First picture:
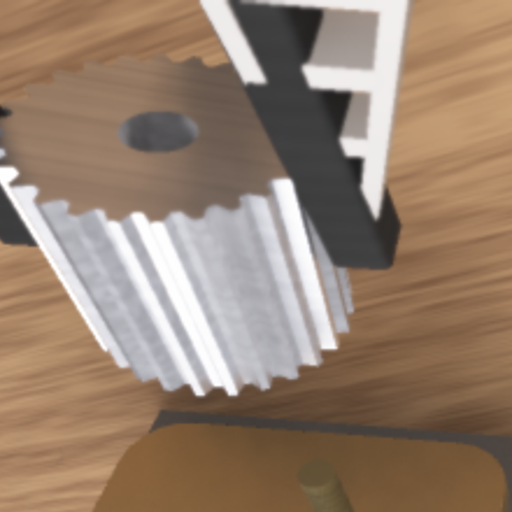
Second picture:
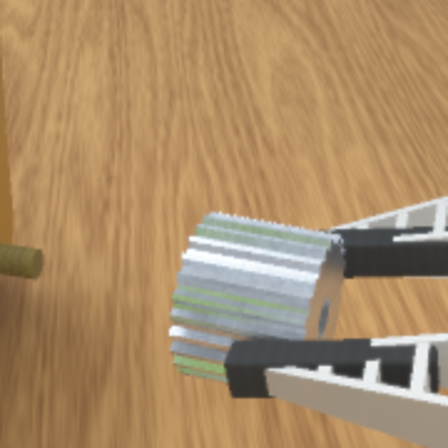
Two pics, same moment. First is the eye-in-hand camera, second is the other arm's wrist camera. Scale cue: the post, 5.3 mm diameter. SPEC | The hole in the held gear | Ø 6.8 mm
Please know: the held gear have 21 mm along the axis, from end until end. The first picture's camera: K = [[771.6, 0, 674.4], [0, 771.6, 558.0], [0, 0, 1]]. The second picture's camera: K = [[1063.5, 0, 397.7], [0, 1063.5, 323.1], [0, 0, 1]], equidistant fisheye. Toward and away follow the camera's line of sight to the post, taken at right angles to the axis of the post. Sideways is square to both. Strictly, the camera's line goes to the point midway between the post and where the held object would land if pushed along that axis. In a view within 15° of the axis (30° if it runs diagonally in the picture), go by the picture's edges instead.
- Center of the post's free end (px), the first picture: [316, 473]
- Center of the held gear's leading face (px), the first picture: [230, 308]
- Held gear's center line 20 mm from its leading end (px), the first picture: [164, 145]
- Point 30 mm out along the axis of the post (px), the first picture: [235, 312]
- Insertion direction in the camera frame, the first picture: [-0.08, 0.53, 0.84]
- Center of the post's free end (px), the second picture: [37, 264]
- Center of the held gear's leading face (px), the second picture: [200, 293]
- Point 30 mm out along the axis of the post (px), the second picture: [204, 290]
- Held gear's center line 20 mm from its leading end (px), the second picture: [315, 316]
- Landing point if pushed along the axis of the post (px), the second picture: [42, 269]
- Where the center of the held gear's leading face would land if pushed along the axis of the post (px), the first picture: [308, 462]

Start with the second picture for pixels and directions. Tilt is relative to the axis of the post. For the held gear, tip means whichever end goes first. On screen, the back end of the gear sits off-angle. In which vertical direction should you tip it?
Up

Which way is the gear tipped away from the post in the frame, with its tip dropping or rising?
rising

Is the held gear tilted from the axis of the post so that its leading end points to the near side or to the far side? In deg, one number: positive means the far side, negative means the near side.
4

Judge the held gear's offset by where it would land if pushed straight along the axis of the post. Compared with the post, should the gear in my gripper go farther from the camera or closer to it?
It should go closer to the camera.

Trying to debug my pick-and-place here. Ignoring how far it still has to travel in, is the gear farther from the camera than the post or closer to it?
Farther
